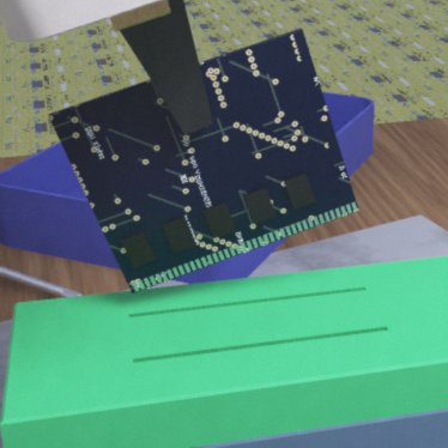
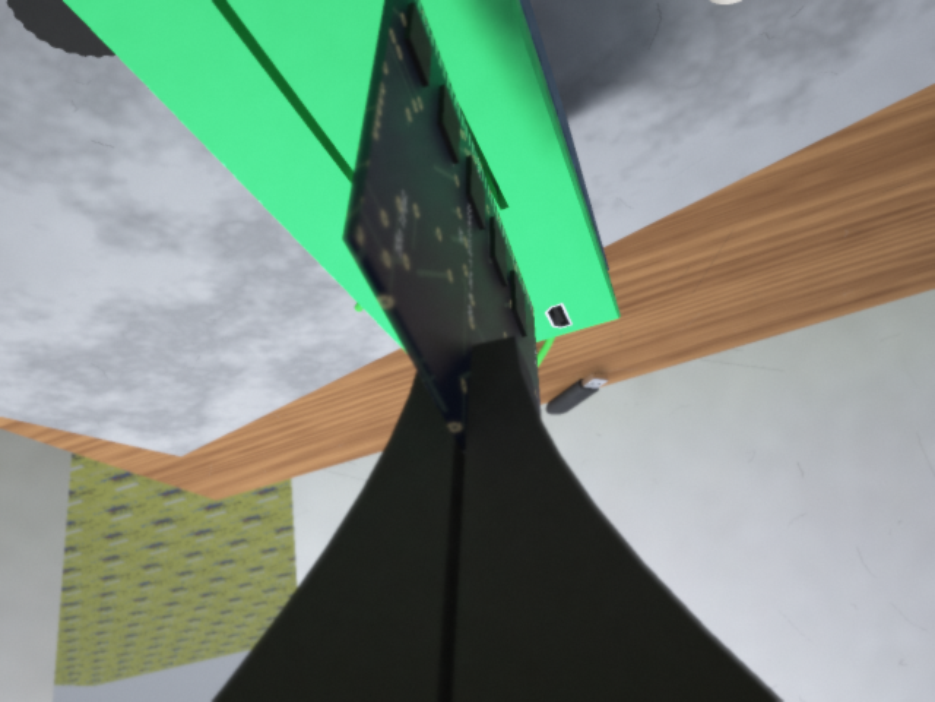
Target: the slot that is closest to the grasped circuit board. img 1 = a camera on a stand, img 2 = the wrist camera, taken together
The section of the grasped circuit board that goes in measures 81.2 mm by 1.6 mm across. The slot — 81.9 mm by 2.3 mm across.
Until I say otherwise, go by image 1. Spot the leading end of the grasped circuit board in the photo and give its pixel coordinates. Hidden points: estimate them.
[247, 250]
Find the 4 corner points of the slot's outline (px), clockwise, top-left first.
[132, 313], [361, 287], [363, 290], [132, 317]
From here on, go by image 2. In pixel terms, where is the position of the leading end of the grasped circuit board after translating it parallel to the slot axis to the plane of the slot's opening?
[461, 92]
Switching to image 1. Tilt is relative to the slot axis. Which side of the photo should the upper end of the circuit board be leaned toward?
The right.
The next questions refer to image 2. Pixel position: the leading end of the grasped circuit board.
[476, 163]
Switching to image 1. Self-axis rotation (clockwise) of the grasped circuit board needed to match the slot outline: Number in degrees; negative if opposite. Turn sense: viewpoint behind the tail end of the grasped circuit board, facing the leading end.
-1
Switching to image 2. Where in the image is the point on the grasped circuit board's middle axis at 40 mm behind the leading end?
[476, 310]
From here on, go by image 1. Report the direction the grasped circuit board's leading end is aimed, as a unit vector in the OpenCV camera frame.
[0.24, 0.84, 0.48]
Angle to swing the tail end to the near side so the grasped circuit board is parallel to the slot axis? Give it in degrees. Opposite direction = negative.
-6
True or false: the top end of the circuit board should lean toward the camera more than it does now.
False
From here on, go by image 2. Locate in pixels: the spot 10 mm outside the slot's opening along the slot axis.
[457, 136]
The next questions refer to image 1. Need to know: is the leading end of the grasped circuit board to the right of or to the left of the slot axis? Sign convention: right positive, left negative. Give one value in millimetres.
-0.9
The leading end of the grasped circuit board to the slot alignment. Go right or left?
right
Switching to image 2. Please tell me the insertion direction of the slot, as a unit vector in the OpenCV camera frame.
[-0.15, -0.88, 0.45]
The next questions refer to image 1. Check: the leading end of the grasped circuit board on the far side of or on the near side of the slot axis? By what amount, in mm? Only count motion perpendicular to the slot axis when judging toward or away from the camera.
far side, 2.6 mm
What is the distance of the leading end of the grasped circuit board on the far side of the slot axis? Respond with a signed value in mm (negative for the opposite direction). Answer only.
2.6
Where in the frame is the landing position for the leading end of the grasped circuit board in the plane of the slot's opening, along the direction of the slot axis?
[248, 298]
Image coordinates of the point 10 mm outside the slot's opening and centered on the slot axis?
[250, 276]
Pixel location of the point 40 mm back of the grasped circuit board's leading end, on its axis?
[208, 151]
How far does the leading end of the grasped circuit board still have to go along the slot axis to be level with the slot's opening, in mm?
18.4 mm
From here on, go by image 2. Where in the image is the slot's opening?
[450, 98]
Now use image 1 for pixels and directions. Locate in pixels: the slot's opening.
[251, 301]
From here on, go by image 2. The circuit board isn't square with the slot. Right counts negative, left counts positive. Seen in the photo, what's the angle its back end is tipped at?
7°
